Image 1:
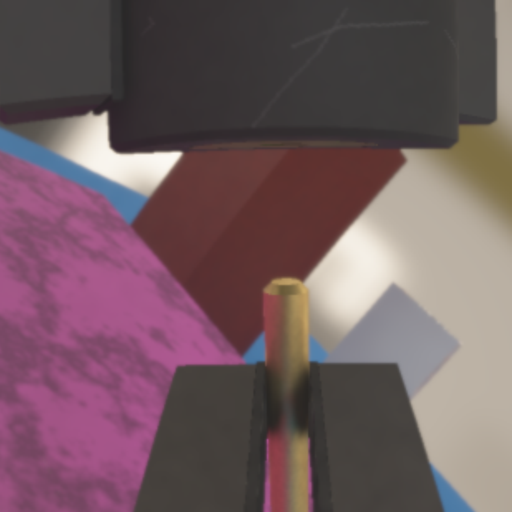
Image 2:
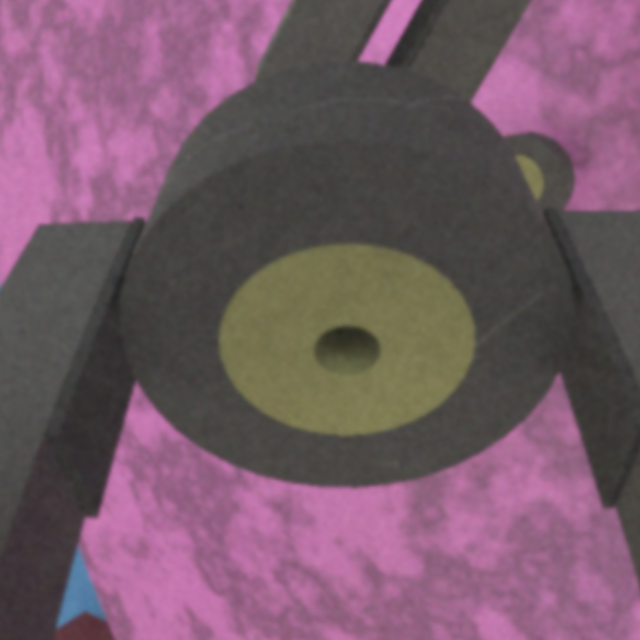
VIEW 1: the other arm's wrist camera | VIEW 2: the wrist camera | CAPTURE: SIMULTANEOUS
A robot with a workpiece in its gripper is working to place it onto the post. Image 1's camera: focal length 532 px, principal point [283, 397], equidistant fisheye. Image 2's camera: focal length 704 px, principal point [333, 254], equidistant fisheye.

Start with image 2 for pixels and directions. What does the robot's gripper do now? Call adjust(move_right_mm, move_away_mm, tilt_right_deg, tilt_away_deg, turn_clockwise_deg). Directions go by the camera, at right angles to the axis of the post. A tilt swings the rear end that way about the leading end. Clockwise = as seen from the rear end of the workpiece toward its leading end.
adjust(0.0, 0.0, 0, 0, 0)
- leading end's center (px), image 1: [283, 144]
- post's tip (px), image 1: [285, 281]
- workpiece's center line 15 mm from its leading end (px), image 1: [281, 25]
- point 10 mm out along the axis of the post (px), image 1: [284, 202]
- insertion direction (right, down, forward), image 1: [0.02, 0.90, 0.43]
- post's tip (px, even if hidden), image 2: [343, 164]
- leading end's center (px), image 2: [344, 236]
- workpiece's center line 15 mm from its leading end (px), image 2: [346, 325]
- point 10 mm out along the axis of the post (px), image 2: [344, 203]
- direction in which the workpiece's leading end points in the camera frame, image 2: [0.00, -0.57, 0.82]
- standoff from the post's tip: 0.0171 m
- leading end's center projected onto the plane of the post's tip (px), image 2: [343, 164]
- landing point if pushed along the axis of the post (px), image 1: [285, 281]
